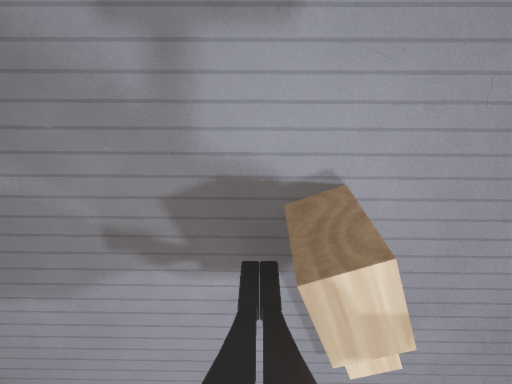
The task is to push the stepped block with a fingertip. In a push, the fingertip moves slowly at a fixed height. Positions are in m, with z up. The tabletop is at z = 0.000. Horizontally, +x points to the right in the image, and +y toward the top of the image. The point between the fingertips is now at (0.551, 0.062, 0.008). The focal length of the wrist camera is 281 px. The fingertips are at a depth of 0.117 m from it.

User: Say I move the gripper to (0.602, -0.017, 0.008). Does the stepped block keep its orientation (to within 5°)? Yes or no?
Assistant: Yes
